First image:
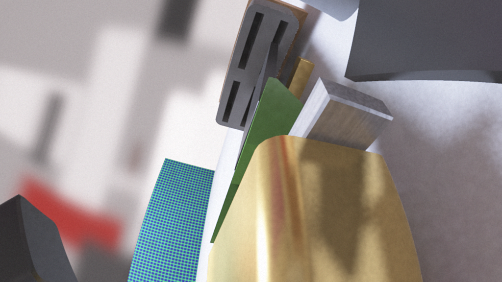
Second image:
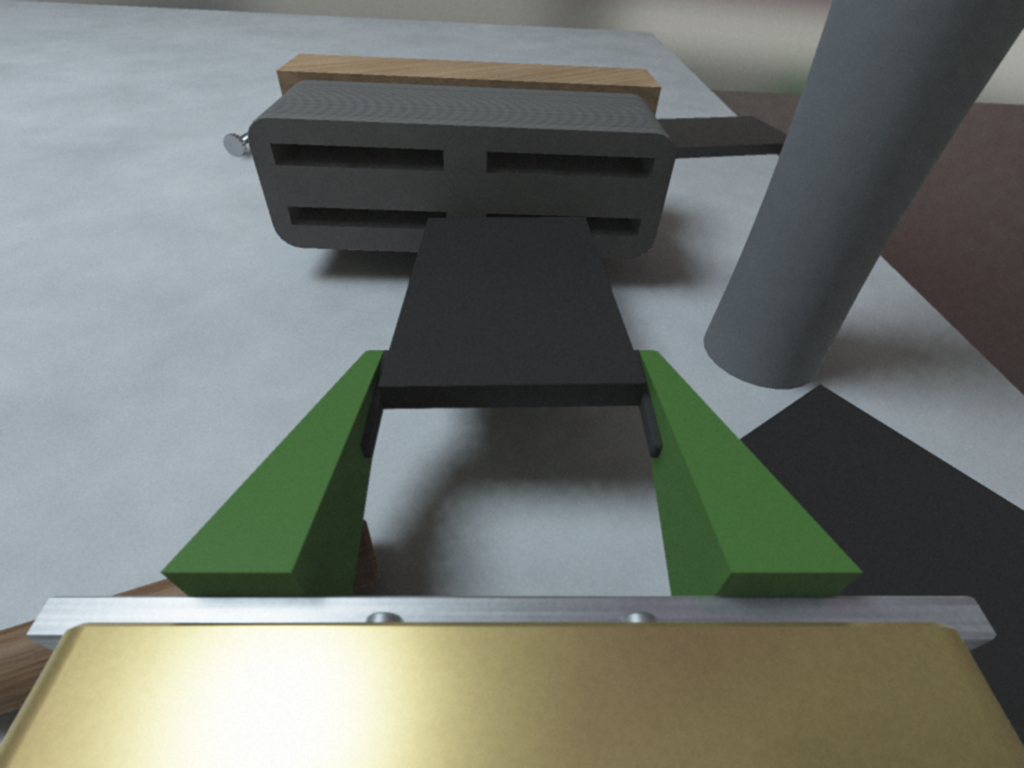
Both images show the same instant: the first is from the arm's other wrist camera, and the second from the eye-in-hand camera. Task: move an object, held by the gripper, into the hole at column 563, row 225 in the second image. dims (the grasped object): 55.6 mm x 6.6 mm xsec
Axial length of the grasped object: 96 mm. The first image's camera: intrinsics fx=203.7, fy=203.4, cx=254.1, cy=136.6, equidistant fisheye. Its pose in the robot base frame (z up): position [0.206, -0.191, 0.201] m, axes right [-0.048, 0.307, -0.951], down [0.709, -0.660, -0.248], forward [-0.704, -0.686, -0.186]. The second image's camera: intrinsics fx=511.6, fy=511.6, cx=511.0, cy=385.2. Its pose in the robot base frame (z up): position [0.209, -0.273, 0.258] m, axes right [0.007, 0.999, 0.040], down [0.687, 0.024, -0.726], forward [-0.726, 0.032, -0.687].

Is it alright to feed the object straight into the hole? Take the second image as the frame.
Not yet. Tilt the object's back end 5° further from the camera, pivoting on its tip. Roll it 2° clockwise, as seen from its back end. Shift the object 20.2 mm to the right and 3.3 mm further from the camera. Then slide it straight in.
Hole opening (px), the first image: (273, 49)
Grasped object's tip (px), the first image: (265, 70)
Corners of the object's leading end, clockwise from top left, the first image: (271, 41), (278, 44), (260, 95), (253, 93)
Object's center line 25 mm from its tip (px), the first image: (262, 82)
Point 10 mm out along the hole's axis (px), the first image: (273, 53)
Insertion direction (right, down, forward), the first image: [0.05, -0.71, 0.70]
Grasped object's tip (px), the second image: (506, 226)
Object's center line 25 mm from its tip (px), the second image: (507, 255)
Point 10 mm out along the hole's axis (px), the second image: (565, 238)
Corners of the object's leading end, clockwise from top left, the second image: (428, 217), (585, 216), (583, 234), (430, 236)
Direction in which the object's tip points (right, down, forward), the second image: [-0.02, -0.62, 0.78]
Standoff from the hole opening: 2.8 mm
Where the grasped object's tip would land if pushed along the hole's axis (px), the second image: (506, 222)
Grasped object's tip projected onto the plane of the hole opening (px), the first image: (265, 68)
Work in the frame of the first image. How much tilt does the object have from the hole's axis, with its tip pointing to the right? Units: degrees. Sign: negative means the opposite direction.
+5
